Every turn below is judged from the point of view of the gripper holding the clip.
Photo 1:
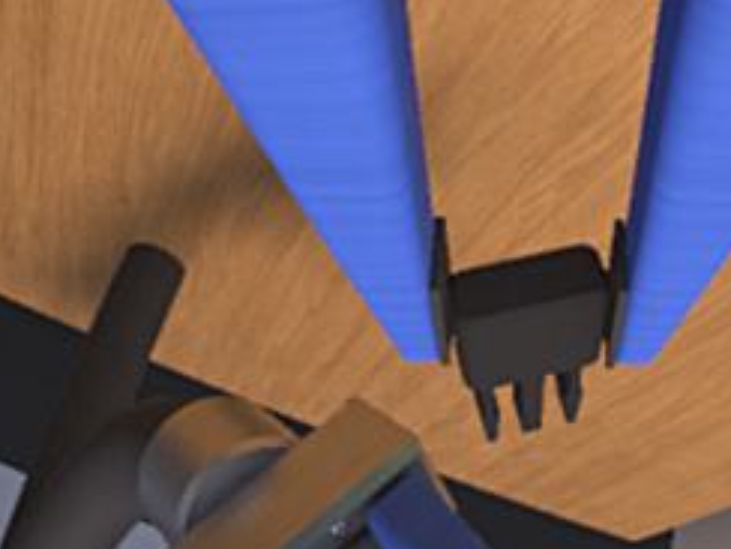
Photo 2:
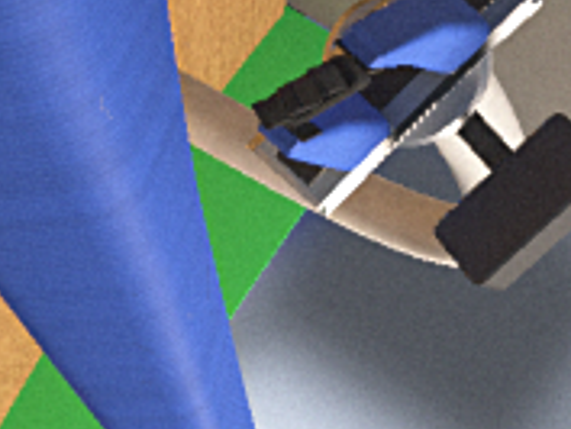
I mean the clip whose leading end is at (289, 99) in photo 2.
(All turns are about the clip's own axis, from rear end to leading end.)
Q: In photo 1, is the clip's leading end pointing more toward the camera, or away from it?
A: Away
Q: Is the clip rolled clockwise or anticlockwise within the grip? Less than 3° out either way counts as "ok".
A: Anticlockwise
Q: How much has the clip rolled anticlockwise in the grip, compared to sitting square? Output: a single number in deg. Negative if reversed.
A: 16
